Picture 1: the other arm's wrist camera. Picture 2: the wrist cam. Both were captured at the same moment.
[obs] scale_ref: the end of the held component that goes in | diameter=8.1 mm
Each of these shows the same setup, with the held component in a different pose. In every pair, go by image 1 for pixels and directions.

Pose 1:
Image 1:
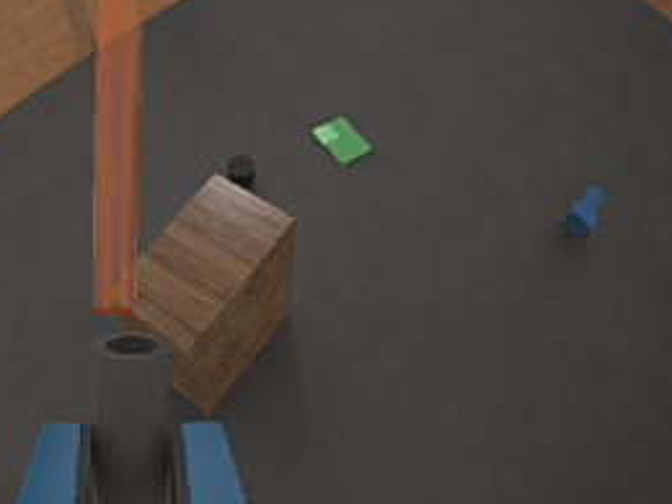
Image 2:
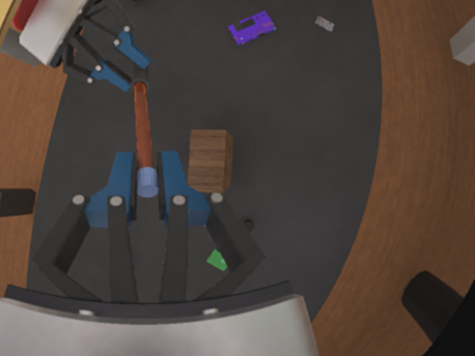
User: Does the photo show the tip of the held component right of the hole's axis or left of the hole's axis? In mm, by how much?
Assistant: left, 3 mm
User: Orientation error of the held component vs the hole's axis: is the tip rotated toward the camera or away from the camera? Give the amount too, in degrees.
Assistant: toward, 4.7 degrees
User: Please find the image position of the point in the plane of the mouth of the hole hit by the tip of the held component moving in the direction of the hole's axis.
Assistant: [114, 349]

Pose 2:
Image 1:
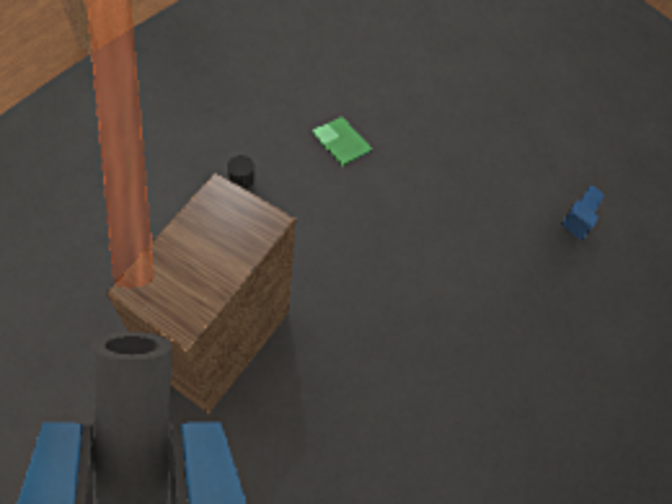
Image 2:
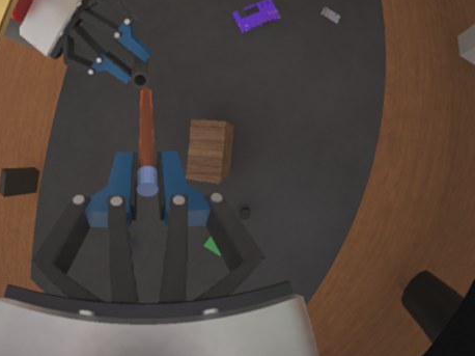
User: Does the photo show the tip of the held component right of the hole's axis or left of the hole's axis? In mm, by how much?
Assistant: 0 mm
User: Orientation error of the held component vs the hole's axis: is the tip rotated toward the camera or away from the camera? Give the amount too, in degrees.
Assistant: away, 2.5 degrees
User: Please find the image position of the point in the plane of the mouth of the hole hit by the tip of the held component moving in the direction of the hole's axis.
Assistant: [133, 333]
